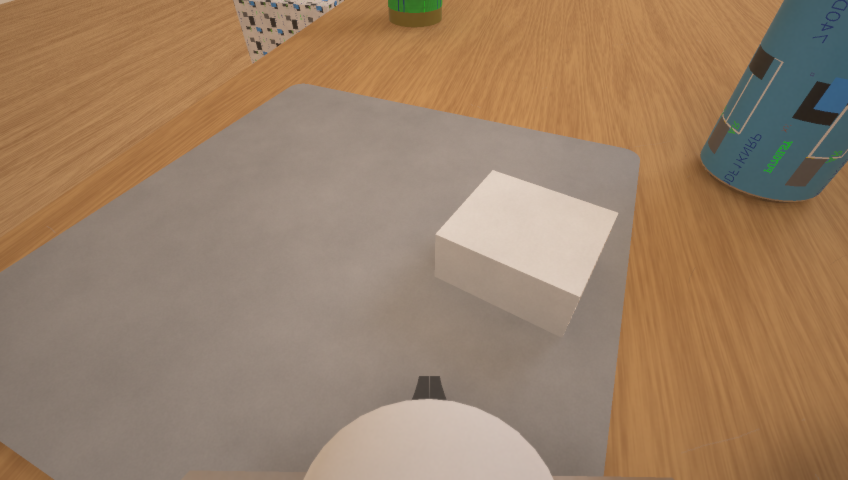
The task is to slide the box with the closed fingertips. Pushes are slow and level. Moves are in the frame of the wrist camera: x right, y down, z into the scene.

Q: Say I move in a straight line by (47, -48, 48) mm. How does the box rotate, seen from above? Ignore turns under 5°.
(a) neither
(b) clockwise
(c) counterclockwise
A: a

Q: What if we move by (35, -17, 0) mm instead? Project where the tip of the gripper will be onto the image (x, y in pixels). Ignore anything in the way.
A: (522, 344)
